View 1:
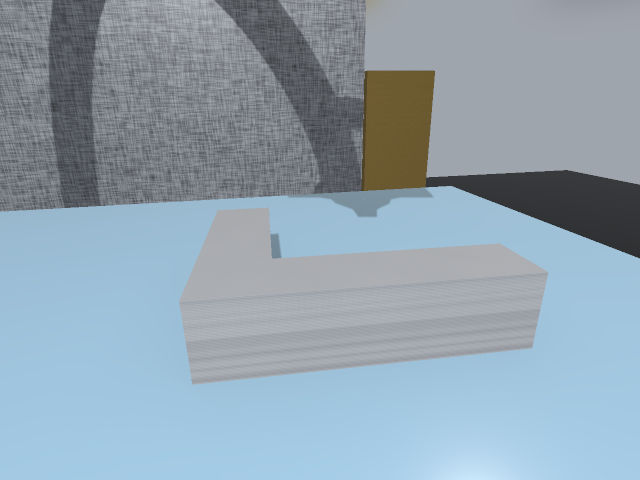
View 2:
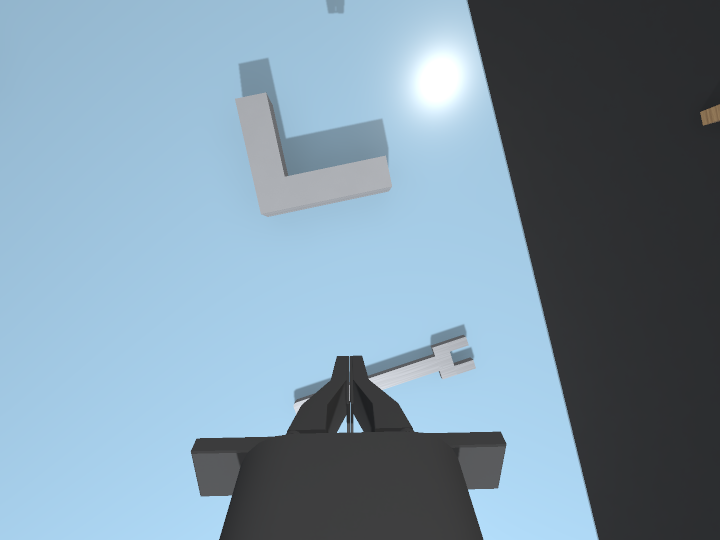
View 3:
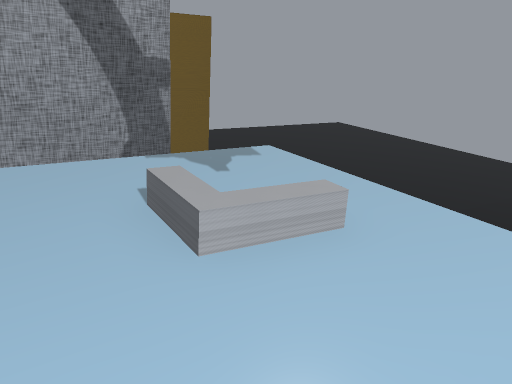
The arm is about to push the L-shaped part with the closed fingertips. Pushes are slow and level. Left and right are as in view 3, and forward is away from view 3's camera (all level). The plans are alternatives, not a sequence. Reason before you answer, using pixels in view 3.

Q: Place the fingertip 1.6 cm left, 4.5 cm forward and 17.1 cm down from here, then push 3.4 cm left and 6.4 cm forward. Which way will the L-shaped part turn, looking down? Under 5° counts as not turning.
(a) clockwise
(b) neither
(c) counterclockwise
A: Center of mass: [233, 207]
Path: [338, 260] to [270, 214]
Looking along the push, its line passes 2.7 cm right of the center of mass.
Pushing on the right turns it counterclockwise.
Answer: c

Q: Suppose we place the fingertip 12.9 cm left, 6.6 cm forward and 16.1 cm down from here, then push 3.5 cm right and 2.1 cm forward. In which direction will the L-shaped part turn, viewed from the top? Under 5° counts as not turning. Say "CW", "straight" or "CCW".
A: Center of mass: [233, 207]
Path: [134, 217] to [200, 208]
The line of the push goes through the center of mass.
That leaves almost no lever to turn it.
Answer: straight

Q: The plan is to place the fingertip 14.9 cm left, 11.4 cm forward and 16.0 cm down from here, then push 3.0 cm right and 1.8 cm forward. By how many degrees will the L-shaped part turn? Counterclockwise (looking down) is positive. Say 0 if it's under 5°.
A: Center of mass: [233, 207]
Path: [123, 189] to [173, 183]
Looking along the push, its line passes 5.1 cm left of the center of mass.
Pushing on the left turns it clockwise.
Answer: -16

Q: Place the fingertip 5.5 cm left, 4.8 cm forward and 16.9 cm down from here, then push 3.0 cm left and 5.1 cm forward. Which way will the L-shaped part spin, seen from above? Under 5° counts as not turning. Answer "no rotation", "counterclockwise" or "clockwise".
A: Center of mass: [233, 207]
Path: [264, 251] to [215, 214]
Looking along the push, its line passes 0.9 cm left of the center of mass.
Pushing on the left turns it clockwise.
Answer: clockwise
